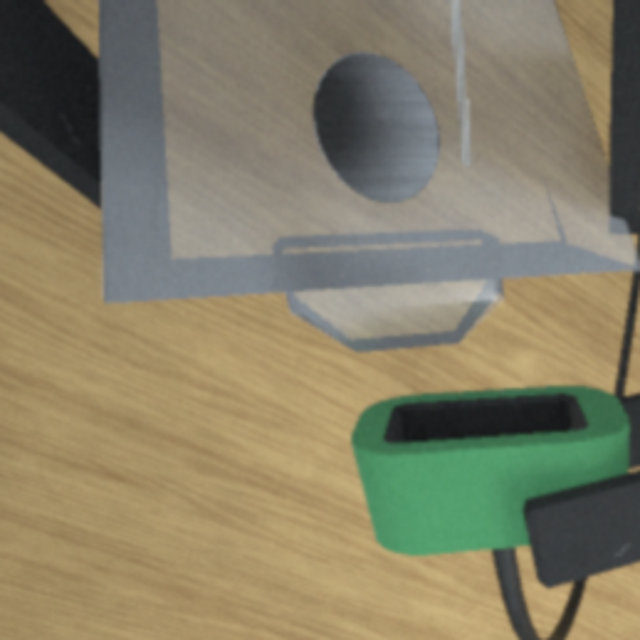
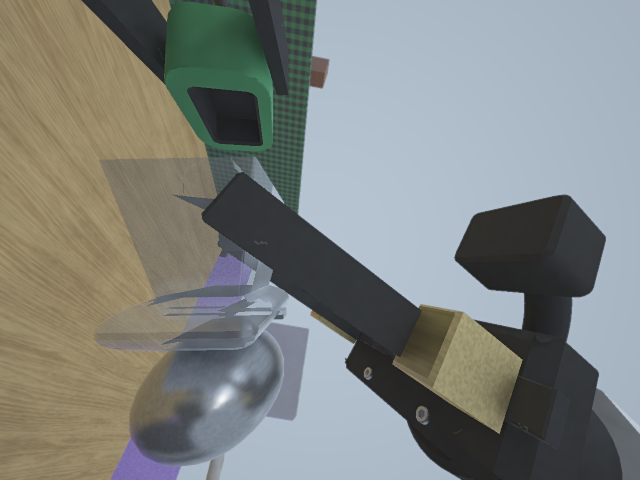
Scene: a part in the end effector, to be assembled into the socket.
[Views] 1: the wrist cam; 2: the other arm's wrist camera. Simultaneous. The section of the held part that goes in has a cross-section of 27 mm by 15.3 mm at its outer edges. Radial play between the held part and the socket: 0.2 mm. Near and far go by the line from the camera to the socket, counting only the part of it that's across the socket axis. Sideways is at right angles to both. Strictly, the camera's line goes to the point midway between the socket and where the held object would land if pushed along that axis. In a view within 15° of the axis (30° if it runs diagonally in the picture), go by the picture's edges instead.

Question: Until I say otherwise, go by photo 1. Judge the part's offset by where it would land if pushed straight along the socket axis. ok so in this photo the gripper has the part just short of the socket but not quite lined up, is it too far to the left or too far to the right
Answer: too far to the left

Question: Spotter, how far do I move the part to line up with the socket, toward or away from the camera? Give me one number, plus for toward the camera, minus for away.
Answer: +4.0 mm

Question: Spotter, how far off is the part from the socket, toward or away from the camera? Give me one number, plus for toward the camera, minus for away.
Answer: -4.0 mm
